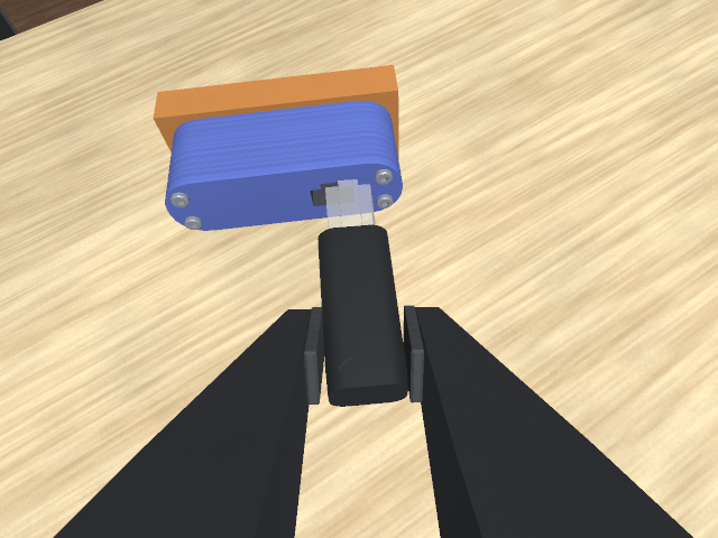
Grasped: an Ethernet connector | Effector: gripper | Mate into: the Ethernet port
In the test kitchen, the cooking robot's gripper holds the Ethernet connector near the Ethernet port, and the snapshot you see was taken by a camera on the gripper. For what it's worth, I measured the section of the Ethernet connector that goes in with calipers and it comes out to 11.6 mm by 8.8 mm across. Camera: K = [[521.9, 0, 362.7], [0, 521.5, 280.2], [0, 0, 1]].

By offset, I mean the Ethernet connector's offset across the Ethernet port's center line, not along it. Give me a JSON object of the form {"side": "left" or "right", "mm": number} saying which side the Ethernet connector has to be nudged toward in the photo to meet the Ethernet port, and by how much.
{"side": "left", "mm": 4.3}
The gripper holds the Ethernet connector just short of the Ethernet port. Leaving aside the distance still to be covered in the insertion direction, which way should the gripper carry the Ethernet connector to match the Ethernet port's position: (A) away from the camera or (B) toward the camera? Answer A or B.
A
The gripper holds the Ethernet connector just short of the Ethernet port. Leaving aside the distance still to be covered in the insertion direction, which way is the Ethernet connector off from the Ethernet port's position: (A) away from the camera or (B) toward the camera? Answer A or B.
B
